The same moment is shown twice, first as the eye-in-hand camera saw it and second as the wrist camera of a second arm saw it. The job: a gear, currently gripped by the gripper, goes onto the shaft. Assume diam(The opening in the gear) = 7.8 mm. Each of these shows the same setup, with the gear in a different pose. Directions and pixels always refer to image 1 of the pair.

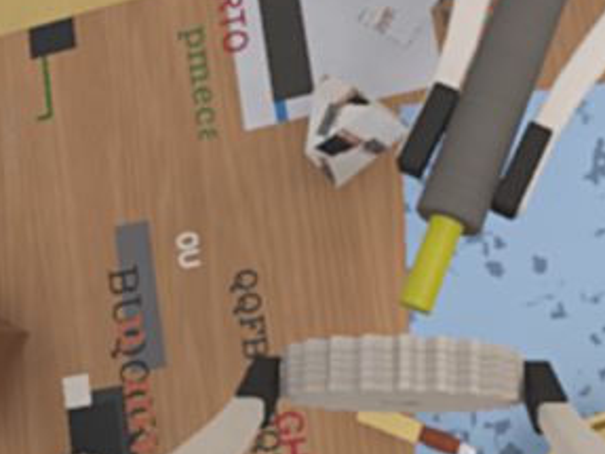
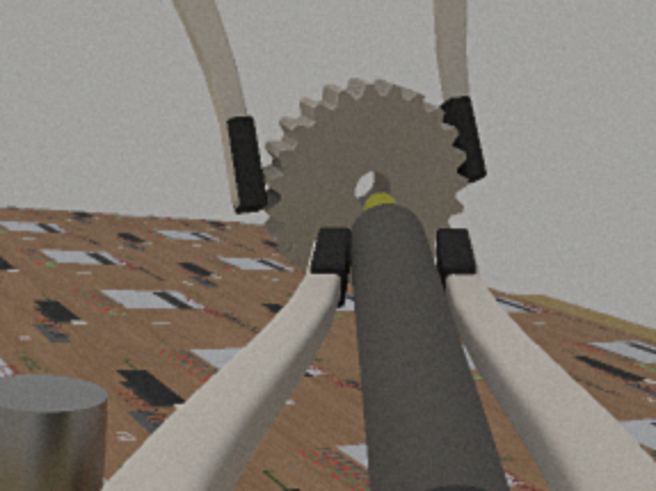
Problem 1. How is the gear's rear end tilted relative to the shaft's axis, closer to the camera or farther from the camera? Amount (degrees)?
closer, 1°
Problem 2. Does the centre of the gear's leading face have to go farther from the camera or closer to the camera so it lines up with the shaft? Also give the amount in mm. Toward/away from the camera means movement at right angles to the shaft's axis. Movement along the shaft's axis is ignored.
farther, 1.3 mm
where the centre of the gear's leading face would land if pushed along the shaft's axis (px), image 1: [419, 308]

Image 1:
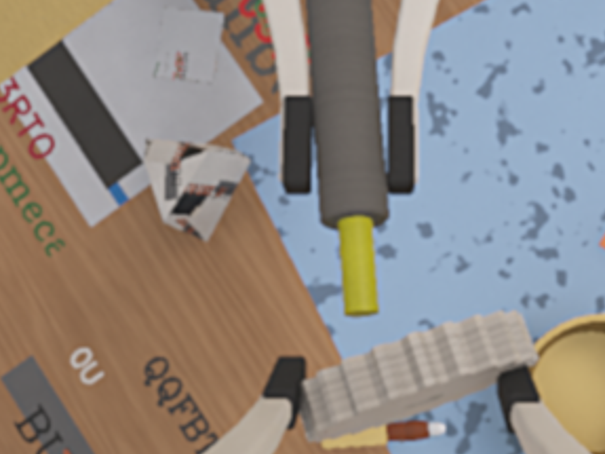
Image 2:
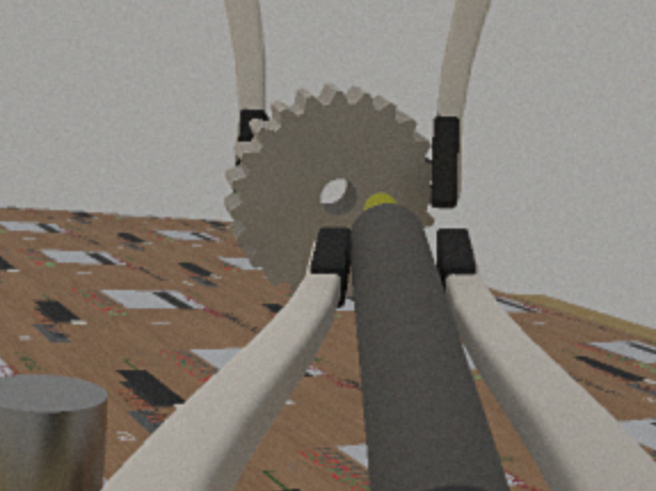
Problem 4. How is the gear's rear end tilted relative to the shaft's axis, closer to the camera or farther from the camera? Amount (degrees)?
closer, 1°
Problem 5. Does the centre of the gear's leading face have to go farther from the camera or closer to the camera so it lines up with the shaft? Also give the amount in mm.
closer, 0.2 mm
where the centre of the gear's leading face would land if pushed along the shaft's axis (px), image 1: [404, 310]

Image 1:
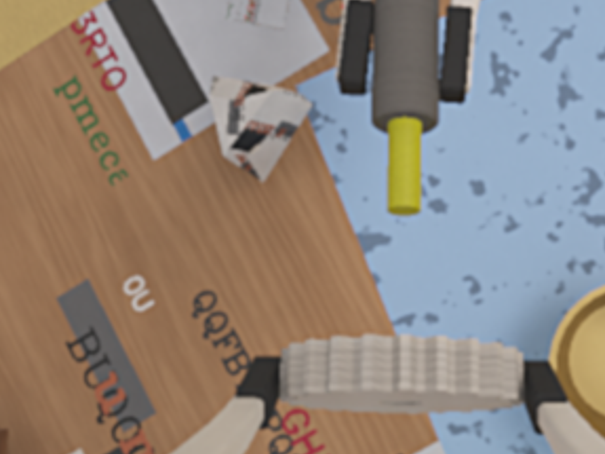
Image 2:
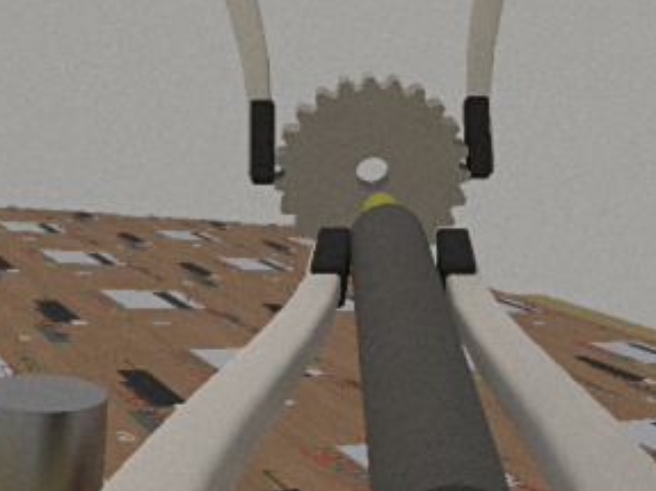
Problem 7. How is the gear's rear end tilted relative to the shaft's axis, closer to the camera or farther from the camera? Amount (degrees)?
0°
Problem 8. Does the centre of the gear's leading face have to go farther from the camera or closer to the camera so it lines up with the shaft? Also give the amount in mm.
closer, 0.5 mm
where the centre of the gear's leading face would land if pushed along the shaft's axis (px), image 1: [403, 211]

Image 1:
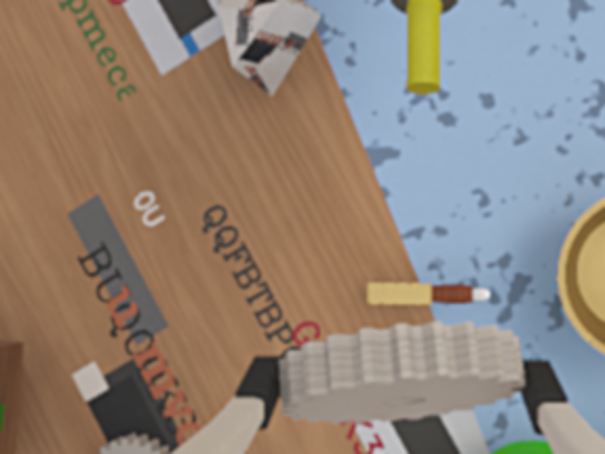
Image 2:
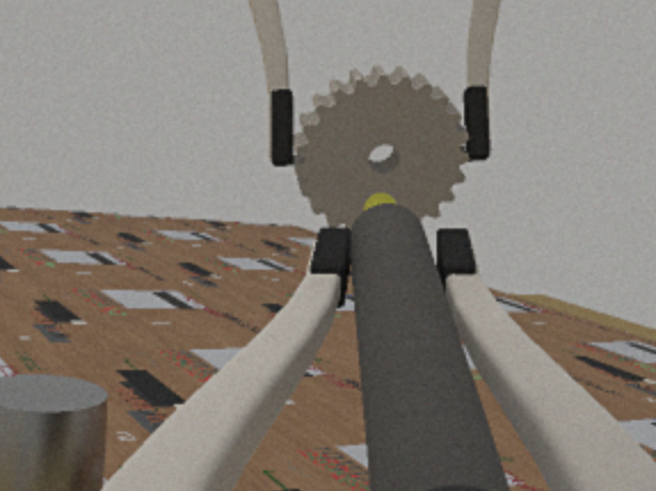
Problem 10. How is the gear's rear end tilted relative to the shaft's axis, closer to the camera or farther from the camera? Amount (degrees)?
closer, 8°
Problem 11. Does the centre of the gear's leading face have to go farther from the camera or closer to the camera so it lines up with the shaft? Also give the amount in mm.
closer, 3.0 mm
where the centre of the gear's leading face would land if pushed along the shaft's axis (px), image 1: [402, 93]

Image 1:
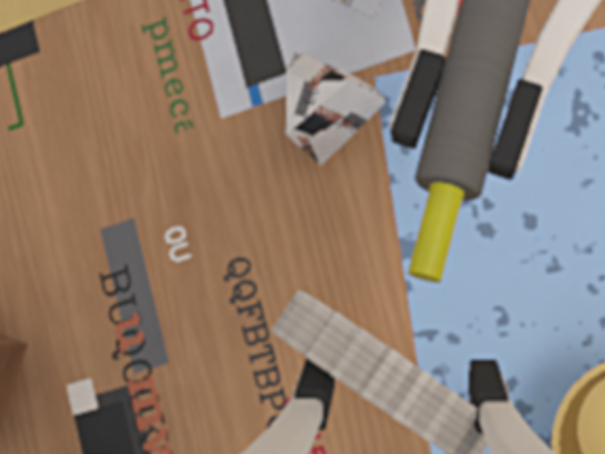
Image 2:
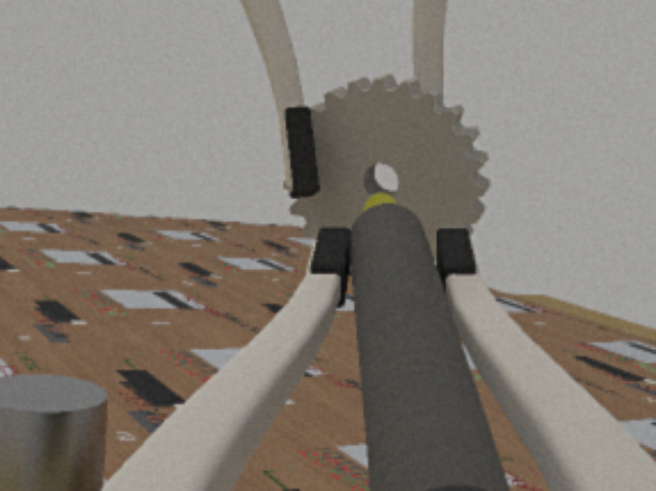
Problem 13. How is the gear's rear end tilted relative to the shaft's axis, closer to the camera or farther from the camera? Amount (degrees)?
farther, 4°
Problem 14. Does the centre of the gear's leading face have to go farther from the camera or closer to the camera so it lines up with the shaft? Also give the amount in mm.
farther, 1.0 mm
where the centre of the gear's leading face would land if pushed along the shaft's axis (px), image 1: [419, 275]

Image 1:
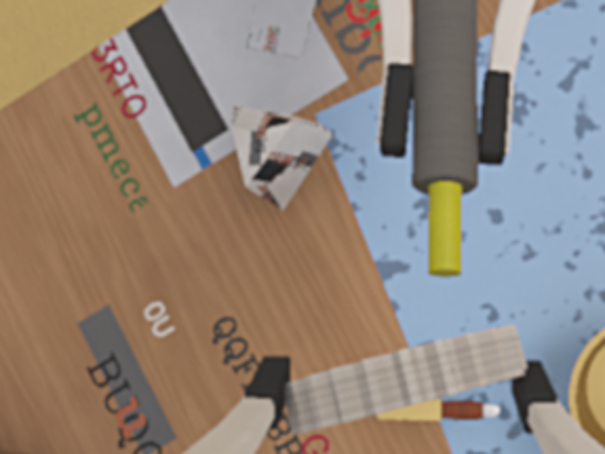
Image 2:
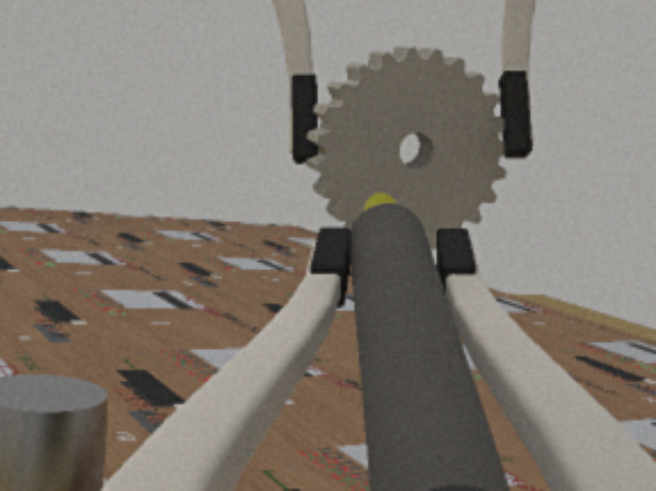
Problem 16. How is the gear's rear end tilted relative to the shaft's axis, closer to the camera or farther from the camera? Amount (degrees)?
farther, 6°
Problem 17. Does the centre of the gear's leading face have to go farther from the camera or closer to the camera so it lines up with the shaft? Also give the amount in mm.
farther, 7.5 mm
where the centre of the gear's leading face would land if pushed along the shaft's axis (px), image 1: [400, 263]
